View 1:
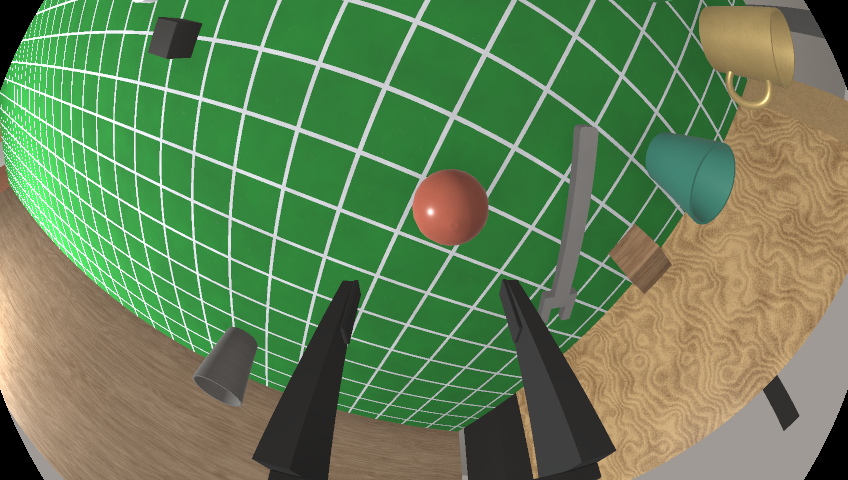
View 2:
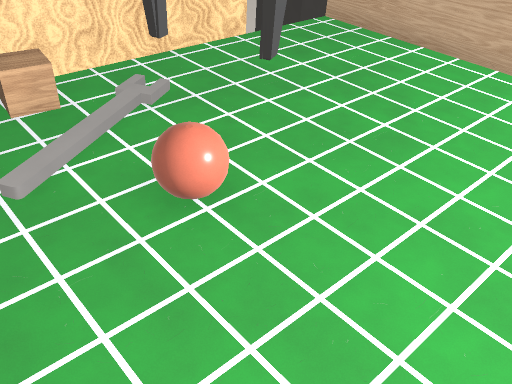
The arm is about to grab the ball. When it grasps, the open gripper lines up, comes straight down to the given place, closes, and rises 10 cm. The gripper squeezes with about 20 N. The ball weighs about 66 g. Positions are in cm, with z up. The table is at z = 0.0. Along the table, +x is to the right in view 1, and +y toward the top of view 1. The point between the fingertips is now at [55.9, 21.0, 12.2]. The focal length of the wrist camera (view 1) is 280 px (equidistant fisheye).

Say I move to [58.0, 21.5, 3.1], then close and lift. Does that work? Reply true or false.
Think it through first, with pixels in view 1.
Open fingertips: [407, 203] and [499, 204]
Their height above the table: 3.1 cm
Way in: clear.
The fingers overlap it by 2.9 cm from their tips.
Width at the pads: 5.8 cm
Once gripped, the pads press on it about 10° from head-on.
Weight: about 66 g
Center of mass: [450, 207], 0.4 cm horizontally from the middle of where it's gripped
The pads can hold that.
Answer: true

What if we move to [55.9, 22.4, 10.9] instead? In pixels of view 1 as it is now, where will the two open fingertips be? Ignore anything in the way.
[361, 250] and [499, 249]

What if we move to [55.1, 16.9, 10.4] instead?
[361, 315] and [472, 315]
